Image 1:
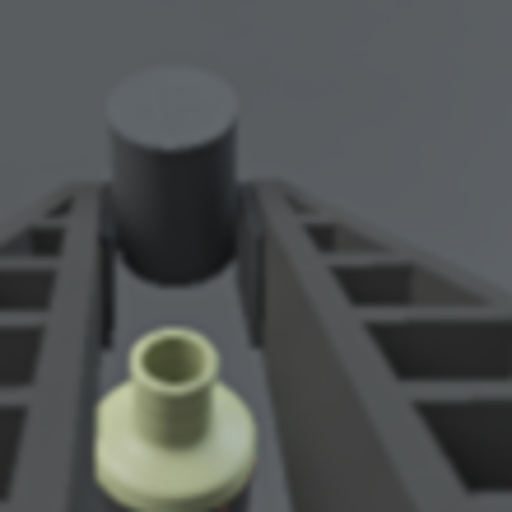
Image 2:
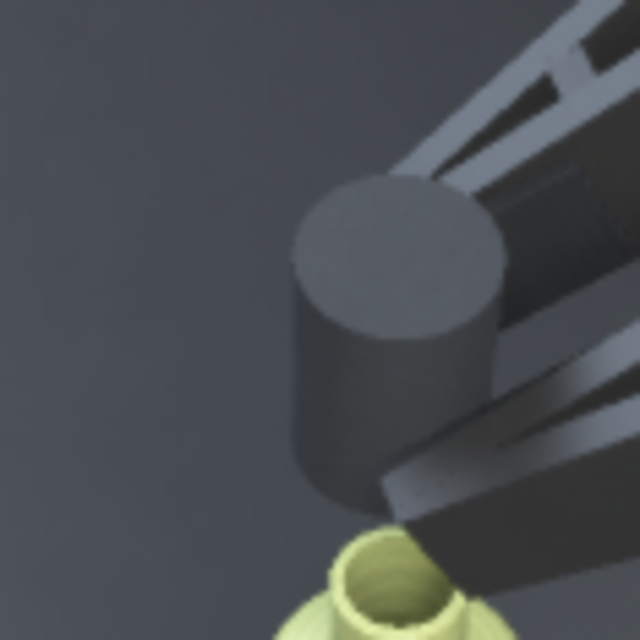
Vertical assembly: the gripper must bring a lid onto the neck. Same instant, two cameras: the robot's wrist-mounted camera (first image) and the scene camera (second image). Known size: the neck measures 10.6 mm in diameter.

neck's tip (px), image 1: (174,360)
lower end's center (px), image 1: (177,248)
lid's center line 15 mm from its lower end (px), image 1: (173,148)
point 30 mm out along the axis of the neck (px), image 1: (177,174)
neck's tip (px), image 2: (399,581)
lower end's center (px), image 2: (388,438)
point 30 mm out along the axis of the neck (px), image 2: (407,328)
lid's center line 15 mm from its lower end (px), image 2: (396,309)
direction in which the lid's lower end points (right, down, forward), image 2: [0.01, 0.55, 0.84]
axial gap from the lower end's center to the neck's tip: 17.9 mm
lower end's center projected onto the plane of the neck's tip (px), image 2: (385,582)
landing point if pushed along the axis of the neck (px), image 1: (175,353)
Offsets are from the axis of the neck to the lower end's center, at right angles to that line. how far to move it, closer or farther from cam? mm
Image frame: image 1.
closer, 1.1 mm
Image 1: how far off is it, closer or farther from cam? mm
farther, 1.1 mm
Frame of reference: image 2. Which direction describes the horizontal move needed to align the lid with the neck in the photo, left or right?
Right
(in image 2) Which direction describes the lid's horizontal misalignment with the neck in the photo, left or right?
Left
